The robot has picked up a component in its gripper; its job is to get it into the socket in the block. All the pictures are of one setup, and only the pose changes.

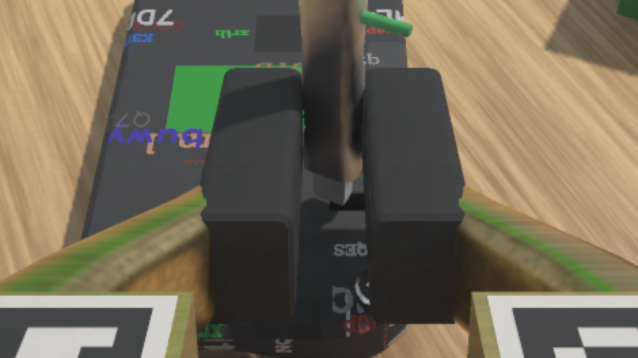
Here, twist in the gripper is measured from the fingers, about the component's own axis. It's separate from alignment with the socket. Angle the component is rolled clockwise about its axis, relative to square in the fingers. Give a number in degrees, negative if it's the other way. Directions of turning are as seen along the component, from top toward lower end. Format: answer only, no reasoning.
+25

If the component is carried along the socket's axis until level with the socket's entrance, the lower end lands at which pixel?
(332, 203)

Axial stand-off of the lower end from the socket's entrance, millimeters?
2 mm

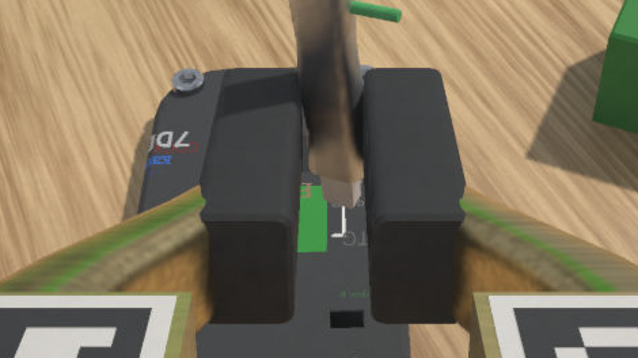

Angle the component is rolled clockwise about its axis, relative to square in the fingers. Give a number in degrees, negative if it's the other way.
+25

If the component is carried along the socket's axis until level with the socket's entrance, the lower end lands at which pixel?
(346, 325)

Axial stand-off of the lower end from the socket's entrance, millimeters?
27 mm

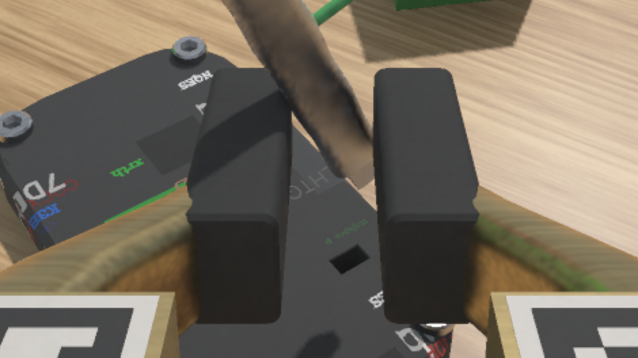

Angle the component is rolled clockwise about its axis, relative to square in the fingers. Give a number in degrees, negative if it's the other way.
-33

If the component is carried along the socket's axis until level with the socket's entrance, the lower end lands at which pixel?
(365, 259)

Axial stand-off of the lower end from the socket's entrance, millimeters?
17 mm

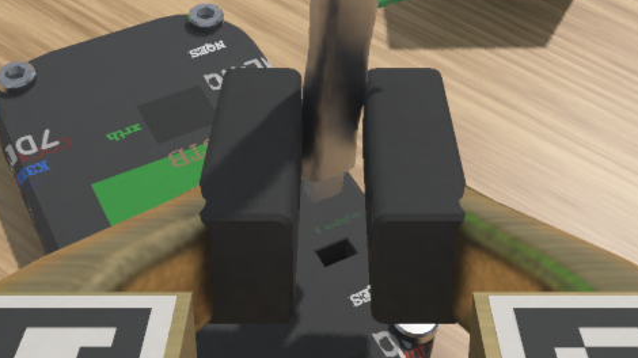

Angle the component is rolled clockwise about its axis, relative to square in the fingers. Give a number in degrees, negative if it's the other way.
-29

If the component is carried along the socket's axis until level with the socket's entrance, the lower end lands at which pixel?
(320, 245)

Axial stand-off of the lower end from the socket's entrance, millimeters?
11 mm

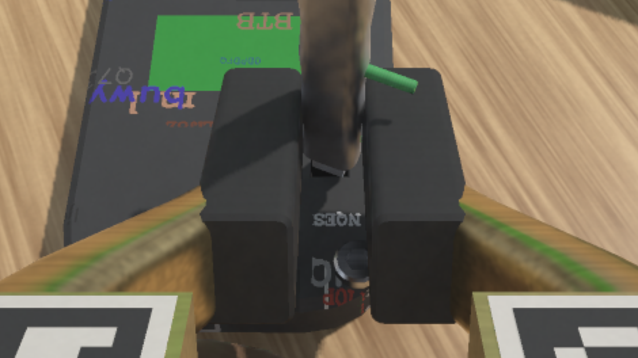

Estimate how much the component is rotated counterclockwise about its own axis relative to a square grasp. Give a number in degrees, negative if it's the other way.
-22

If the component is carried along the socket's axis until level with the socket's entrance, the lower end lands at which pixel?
(330, 167)

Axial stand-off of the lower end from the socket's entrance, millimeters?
0 mm

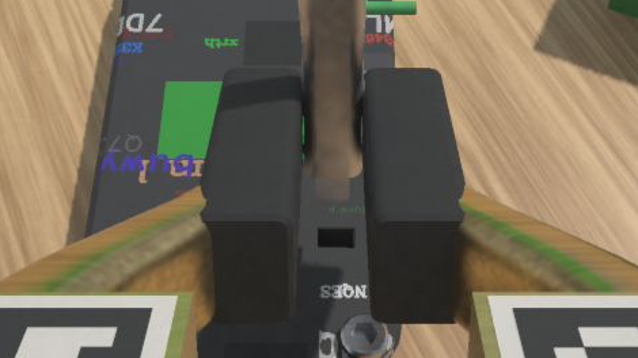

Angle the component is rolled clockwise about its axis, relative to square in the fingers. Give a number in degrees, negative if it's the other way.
0

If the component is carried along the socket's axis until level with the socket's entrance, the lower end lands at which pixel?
(332, 229)

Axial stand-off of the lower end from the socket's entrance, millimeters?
9 mm

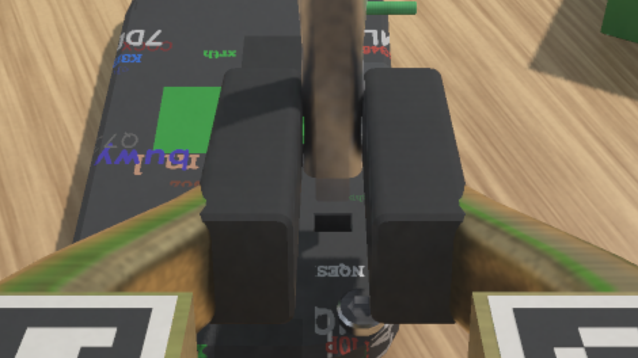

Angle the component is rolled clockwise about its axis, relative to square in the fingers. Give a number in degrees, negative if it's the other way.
0

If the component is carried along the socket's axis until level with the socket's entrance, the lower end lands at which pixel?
(332, 222)

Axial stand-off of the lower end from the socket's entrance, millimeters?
5 mm

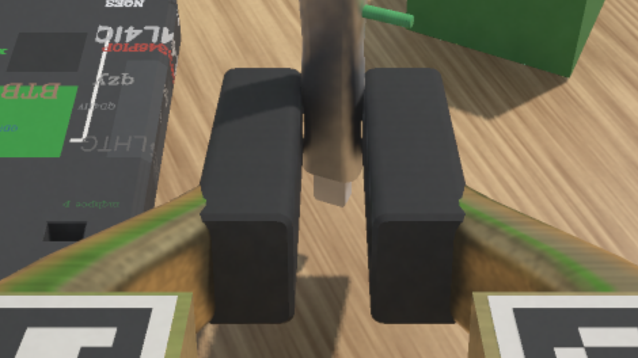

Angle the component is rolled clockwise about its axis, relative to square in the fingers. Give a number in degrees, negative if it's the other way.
+22

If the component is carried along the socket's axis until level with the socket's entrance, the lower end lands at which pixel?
(332, 201)

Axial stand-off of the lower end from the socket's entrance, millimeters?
1 mm
